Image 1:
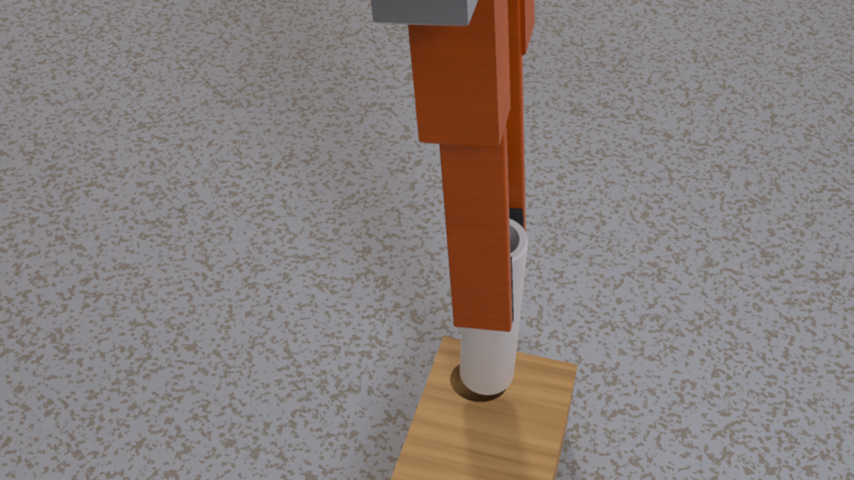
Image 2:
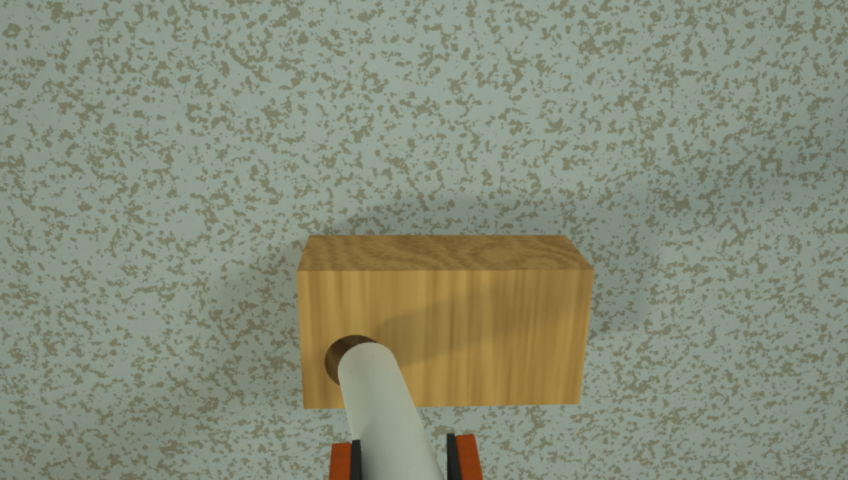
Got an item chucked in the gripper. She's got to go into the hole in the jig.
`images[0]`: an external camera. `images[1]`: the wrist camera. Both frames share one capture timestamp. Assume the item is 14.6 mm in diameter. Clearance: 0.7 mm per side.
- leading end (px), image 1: (486, 371)
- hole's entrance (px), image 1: (478, 380)
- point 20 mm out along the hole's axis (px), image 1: (483, 329)
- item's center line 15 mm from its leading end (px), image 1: (489, 340)
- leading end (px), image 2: (367, 369)
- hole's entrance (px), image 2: (355, 362)
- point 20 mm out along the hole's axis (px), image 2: (351, 406)
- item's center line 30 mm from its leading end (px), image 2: (390, 441)
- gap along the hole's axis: 7.6 mm
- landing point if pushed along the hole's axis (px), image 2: (368, 354)
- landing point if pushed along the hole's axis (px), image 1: (484, 390)
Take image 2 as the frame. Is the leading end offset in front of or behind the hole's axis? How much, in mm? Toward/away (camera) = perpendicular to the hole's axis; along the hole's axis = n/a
in front, 2.7 mm
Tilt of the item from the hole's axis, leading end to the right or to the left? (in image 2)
left
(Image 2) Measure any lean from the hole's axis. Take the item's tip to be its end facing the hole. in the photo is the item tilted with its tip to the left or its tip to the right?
left
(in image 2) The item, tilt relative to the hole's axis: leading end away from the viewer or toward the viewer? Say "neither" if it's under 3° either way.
neither
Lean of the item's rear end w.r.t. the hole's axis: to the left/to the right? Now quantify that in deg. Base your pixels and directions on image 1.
left, 1°
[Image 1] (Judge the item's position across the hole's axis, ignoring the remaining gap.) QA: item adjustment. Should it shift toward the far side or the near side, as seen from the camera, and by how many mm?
Far side, 3.6 mm
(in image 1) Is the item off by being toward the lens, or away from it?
Toward the lens, 3.6 mm.
